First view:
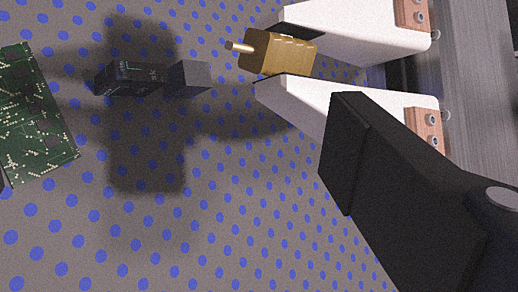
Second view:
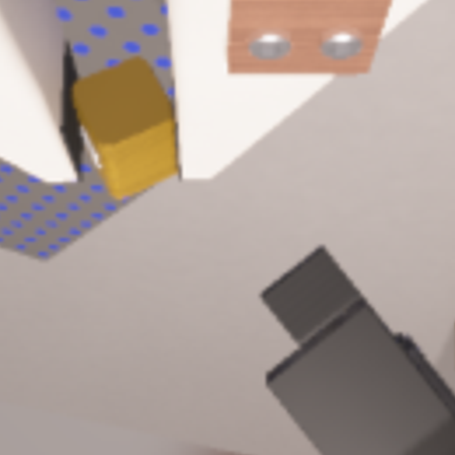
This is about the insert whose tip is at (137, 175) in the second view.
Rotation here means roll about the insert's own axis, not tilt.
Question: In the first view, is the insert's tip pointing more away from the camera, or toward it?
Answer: toward
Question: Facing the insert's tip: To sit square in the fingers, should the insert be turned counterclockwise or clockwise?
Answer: counterclockwise
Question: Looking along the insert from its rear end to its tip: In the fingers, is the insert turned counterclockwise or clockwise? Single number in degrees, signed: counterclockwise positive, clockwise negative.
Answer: +26
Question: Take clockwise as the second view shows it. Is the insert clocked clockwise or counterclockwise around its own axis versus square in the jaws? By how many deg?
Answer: counterclockwise, 26 degrees
